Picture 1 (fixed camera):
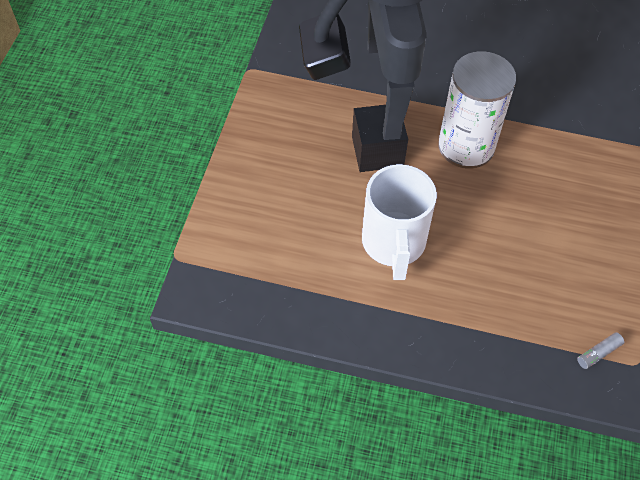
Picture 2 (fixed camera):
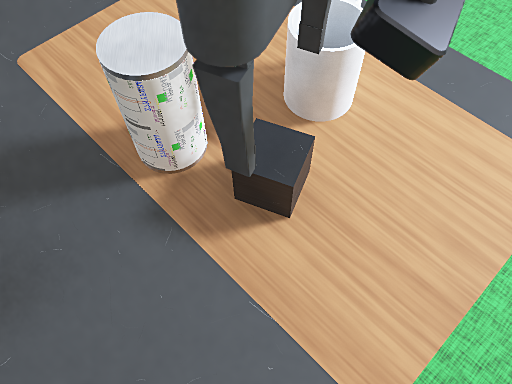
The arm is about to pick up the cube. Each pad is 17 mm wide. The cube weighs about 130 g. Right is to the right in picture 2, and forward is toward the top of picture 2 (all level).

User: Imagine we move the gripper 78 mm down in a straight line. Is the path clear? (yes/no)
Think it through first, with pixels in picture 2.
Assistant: Path of the gripper's tip: (278, 101) to (275, 165)
Height above the table: 108 mm to 30 mm
Nothing is in the way.
Answer: yes
